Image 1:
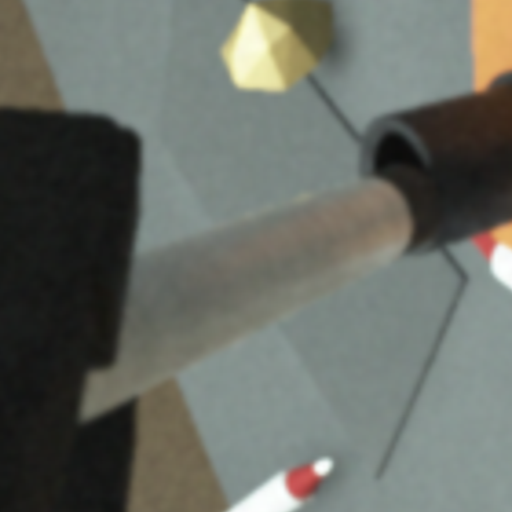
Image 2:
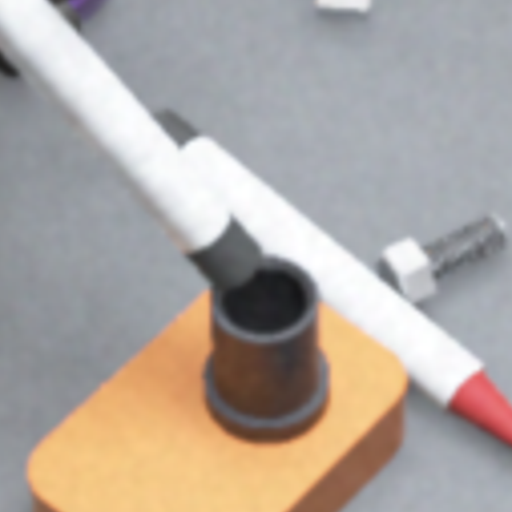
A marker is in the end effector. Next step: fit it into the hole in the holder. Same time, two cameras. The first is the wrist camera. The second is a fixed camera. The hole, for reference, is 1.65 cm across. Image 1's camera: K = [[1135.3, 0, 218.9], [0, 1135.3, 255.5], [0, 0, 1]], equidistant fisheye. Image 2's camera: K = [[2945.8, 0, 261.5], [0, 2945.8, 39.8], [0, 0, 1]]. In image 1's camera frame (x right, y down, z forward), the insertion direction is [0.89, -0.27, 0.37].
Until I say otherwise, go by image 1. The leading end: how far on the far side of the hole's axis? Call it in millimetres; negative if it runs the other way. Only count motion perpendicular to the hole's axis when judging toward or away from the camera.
-5.7

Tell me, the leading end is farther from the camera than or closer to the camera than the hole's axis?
closer

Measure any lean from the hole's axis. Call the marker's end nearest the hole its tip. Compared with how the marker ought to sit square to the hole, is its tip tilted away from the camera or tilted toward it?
Away from the camera

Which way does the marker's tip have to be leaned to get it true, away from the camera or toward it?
Toward
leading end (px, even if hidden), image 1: [404, 206]
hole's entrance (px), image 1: [396, 186]
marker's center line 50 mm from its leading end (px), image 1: [224, 283]
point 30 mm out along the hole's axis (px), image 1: [217, 240]
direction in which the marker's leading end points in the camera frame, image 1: [0.52, -0.20, 0.83]
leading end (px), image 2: [239, 269]
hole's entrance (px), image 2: [264, 296]
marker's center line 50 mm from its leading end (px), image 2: [87, 97]
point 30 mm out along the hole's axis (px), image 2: [261, 197]
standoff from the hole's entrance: 3.1 mm
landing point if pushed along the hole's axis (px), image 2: [239, 278]
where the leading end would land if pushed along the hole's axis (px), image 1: [421, 201]
